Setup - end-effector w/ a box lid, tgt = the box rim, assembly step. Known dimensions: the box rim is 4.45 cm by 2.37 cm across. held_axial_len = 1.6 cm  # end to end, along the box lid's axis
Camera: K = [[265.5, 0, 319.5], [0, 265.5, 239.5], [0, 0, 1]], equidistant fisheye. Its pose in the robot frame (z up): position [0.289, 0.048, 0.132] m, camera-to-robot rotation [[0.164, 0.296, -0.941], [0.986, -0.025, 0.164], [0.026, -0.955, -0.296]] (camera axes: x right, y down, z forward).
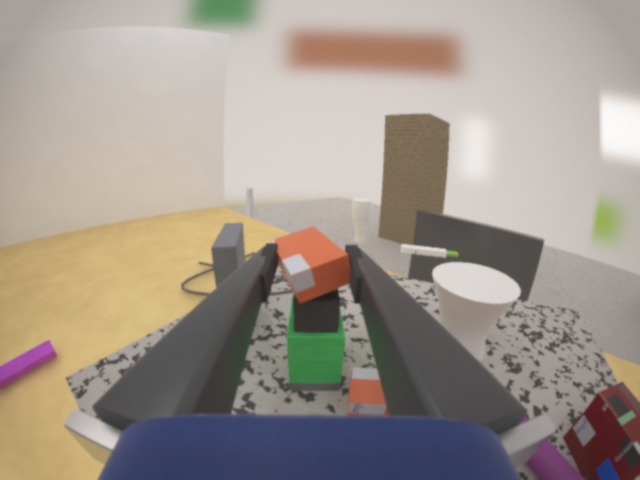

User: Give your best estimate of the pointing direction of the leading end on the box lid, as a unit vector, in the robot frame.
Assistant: [-0.08, 0.24, -0.97]
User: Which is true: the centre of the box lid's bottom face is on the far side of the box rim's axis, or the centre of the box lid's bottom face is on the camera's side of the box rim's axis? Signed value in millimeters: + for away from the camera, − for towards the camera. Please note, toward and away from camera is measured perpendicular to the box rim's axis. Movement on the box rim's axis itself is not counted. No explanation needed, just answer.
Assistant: -1.4
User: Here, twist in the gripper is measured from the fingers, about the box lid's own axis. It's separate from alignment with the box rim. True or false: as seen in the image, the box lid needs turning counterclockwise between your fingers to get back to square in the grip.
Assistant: False
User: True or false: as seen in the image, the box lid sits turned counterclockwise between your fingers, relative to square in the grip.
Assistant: True
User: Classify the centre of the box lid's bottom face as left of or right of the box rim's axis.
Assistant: Left
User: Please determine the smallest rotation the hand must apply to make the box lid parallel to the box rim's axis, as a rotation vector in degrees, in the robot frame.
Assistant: [-14, -5, 0]
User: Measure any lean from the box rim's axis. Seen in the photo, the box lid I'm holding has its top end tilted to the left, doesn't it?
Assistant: Yes
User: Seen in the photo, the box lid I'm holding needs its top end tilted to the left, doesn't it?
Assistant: No
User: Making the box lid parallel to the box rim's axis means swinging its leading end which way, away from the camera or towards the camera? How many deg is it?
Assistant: 7° towards
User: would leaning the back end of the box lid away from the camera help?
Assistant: yes
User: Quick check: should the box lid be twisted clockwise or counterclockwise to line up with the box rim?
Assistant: clockwise
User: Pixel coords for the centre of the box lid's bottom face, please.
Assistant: (310, 271)
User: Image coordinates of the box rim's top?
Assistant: (316, 281)
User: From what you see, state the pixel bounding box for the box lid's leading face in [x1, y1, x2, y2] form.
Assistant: [277, 248, 353, 303]
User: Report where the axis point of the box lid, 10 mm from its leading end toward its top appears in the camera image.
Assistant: (306, 256)
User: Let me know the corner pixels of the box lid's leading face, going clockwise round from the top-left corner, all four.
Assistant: (277, 263), (318, 248), (353, 282), (299, 303)
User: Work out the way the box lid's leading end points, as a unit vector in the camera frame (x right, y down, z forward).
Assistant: [0.20, 0.89, 0.40]
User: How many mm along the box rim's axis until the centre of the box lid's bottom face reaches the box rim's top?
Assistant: 6.7 mm
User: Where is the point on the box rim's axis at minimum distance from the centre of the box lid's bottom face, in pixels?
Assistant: (316, 271)
